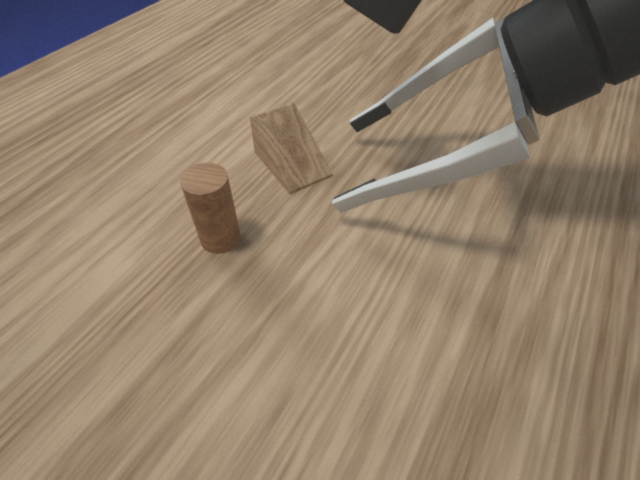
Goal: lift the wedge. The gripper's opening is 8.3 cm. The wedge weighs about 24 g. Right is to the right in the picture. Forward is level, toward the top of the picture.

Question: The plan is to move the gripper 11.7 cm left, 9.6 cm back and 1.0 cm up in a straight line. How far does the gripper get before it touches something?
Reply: About 13.2 cm
